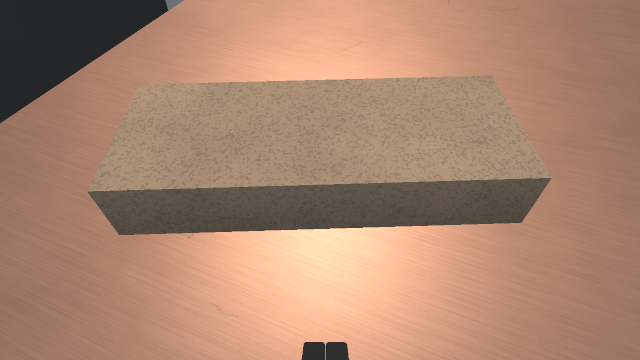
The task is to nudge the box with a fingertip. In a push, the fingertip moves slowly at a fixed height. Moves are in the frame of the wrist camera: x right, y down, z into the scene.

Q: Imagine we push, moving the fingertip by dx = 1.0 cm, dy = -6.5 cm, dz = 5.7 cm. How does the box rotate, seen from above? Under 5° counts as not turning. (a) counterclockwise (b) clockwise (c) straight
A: a

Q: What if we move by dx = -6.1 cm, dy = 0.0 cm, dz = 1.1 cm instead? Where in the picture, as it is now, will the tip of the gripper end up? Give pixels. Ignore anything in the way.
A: (157, 344)
